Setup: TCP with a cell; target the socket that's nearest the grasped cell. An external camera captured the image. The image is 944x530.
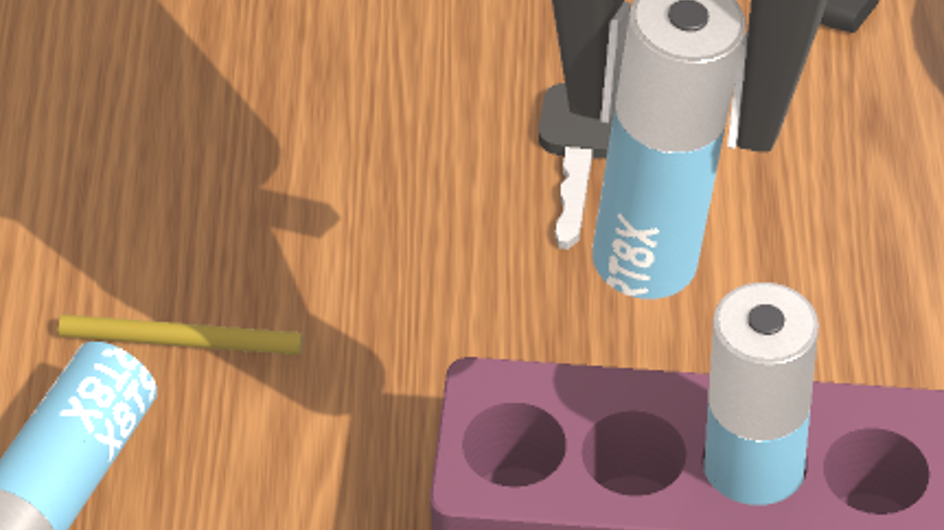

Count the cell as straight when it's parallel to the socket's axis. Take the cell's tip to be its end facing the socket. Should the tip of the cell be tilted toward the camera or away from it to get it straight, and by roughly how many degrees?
Toward the camera, 2°
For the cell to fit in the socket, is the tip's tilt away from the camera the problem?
Yes
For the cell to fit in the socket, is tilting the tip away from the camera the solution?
No
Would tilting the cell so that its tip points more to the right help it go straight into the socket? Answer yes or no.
yes
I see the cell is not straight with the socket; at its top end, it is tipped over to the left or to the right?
It is tipped to the right.
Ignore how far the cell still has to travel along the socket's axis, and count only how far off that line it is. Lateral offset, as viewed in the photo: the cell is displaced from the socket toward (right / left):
Right
